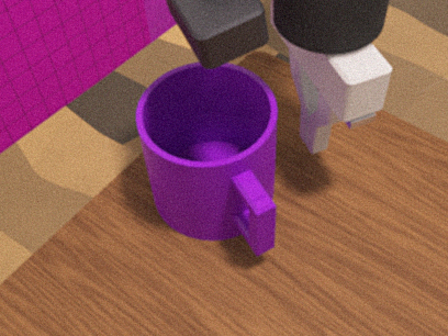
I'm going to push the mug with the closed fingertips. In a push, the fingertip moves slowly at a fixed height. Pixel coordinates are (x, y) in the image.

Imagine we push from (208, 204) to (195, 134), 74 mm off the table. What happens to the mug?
It slides, and turns clockwise by about 15° (seen from above).

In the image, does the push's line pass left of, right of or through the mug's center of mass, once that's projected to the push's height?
Left of it

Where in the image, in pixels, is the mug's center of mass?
(215, 165)

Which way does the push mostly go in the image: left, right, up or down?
up
